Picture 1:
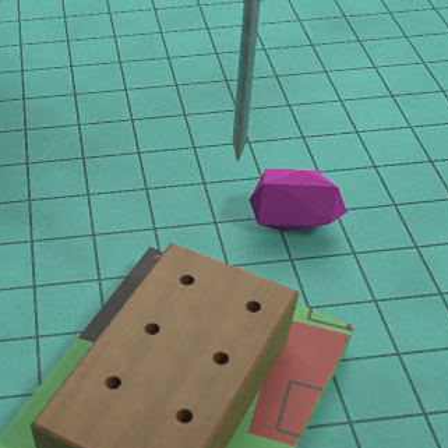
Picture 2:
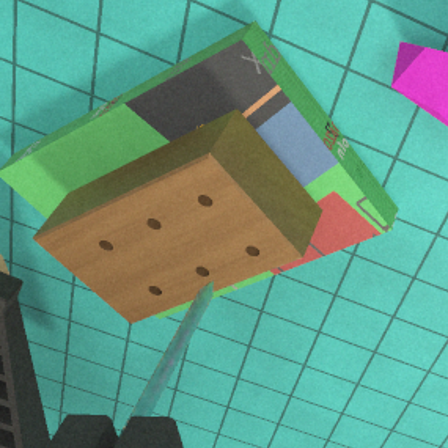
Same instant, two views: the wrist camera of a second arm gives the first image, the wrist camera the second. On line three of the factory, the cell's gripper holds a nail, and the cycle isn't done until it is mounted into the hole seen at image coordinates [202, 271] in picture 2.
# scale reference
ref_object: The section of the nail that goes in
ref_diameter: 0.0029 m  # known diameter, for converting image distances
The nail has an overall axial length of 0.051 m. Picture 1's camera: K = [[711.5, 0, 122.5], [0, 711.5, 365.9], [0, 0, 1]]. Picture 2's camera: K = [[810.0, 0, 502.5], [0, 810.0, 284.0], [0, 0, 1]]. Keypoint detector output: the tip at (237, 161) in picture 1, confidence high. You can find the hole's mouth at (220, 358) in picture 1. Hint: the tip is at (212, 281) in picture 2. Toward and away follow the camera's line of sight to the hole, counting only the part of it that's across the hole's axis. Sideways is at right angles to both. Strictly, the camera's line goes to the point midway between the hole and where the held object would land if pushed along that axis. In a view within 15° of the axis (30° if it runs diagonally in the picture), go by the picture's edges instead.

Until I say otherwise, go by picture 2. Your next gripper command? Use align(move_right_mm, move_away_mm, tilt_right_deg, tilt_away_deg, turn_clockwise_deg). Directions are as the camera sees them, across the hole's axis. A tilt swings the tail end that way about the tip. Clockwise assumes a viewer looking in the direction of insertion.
align(-2.8, 29.9, 1, 9, 0)
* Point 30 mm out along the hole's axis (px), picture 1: (235, 254)
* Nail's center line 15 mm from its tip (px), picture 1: (244, 88)
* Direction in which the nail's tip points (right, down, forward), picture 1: [0.03, 0.71, 0.70]
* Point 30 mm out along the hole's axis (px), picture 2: (152, 364)
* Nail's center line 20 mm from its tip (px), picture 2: (177, 346)
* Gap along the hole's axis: 26.9 mm
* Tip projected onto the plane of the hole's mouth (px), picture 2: (255, 198)
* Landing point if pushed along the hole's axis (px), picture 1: (225, 256)

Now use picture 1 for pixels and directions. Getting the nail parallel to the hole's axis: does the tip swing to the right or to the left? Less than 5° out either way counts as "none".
none
